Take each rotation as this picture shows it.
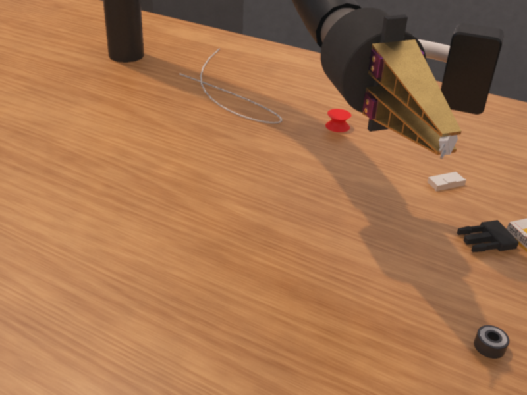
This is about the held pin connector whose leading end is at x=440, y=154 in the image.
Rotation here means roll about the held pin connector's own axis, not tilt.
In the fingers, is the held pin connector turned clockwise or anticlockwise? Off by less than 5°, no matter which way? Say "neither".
anticlockwise
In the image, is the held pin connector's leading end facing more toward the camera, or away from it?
toward
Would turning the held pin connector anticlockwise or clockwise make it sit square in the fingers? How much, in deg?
clockwise, 20°
